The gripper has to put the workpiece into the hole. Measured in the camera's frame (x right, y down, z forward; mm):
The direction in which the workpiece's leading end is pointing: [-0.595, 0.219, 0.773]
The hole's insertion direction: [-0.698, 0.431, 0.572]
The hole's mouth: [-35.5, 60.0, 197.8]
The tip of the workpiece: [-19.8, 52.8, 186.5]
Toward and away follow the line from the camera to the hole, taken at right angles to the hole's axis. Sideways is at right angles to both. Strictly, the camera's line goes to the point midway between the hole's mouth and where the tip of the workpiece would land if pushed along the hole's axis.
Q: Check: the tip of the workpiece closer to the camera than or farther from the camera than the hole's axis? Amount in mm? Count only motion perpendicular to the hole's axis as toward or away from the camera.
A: 1.1 mm farther
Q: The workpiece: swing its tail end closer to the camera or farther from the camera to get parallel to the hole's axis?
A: Farther
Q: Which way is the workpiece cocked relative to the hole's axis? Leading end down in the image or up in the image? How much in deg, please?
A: 11 degrees up
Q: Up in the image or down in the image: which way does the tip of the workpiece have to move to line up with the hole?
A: Up
